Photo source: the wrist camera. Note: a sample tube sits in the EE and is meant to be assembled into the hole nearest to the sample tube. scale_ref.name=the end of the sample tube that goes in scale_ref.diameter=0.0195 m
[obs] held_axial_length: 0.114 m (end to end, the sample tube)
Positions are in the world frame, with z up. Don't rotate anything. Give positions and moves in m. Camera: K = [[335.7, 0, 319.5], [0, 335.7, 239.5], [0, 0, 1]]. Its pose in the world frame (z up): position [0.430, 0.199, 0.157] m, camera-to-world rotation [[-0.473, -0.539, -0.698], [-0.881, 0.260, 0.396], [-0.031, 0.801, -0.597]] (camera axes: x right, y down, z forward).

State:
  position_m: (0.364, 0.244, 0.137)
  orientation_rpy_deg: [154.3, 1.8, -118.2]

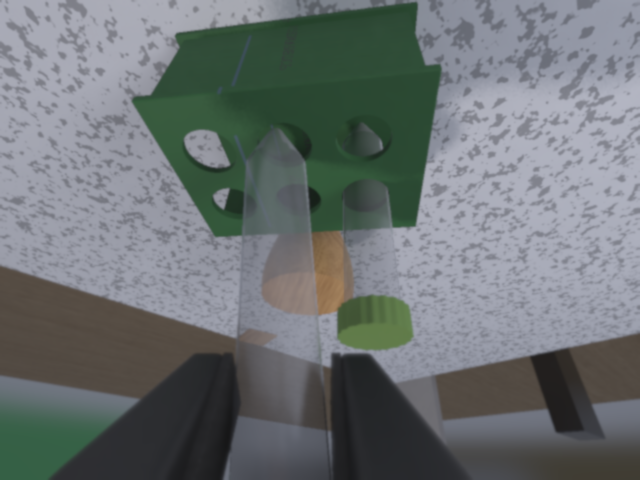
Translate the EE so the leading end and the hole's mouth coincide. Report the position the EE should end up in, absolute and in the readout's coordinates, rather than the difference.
(0.357, 0.244, 0.137)
